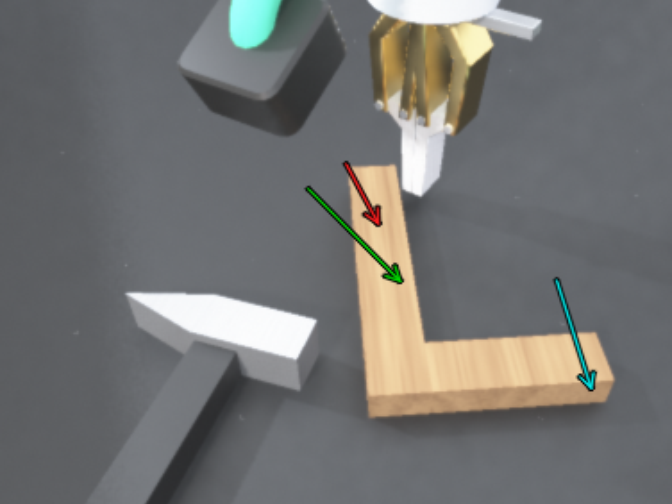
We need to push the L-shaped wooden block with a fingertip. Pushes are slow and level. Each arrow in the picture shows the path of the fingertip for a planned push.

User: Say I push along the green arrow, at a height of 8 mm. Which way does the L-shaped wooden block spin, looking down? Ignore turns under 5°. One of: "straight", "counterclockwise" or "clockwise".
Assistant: clockwise
